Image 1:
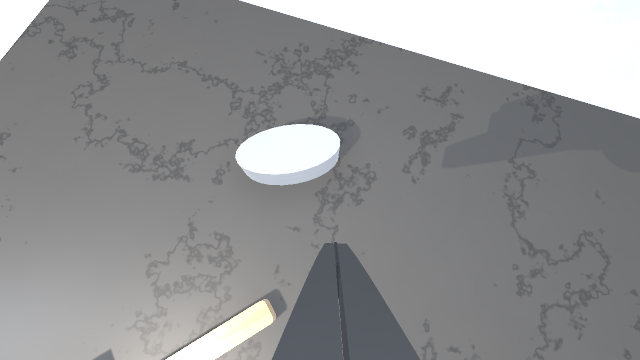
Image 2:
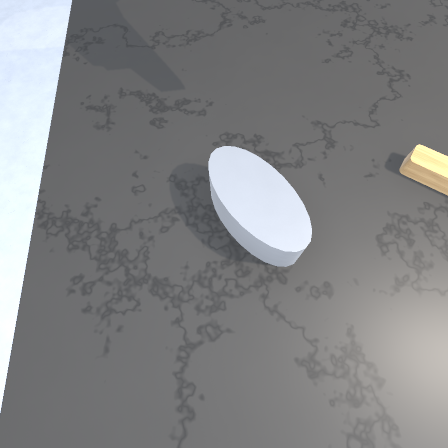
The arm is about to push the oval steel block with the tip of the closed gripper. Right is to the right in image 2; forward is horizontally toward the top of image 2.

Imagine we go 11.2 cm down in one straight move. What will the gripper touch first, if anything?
Nothing
